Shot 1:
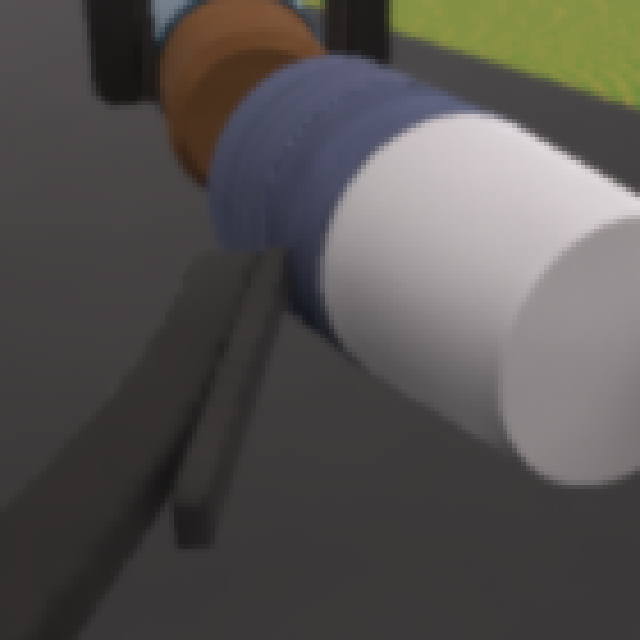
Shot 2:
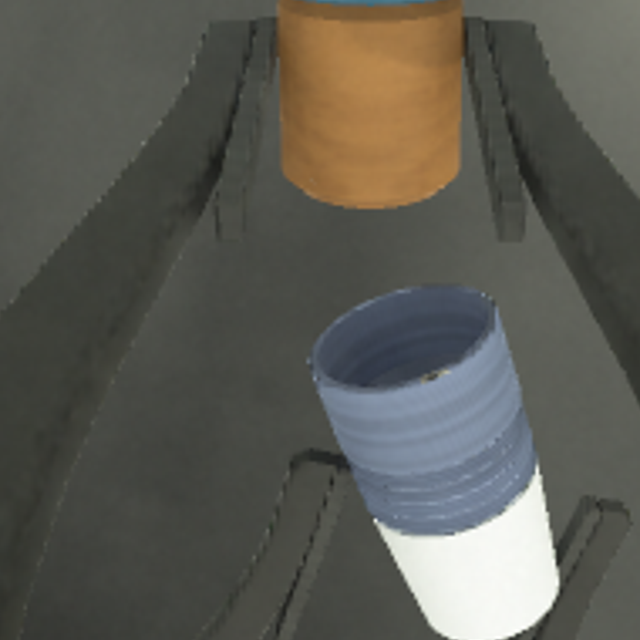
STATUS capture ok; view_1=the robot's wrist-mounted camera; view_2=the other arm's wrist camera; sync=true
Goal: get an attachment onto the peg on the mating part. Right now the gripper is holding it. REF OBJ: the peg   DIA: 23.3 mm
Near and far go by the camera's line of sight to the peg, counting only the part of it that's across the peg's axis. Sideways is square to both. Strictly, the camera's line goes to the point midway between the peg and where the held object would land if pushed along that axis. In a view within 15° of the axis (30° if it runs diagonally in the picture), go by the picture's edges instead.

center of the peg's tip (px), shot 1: (260, 122)
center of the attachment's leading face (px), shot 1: (324, 178)
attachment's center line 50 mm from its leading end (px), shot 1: (593, 337)
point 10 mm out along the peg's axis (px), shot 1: (269, 146)
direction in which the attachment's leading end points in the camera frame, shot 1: [-0.54, -0.29, 0.79]
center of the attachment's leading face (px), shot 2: (401, 334)
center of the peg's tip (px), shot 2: (370, 178)
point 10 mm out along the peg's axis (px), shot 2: (370, 246)
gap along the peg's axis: 23.9 mm
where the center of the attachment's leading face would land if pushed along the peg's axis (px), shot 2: (404, 178)
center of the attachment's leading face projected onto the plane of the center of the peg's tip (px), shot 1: (294, 118)
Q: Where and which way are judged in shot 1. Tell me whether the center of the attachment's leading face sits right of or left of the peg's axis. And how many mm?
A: right, 4.2 mm
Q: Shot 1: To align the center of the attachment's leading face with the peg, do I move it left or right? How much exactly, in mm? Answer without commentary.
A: left, 4.2 mm
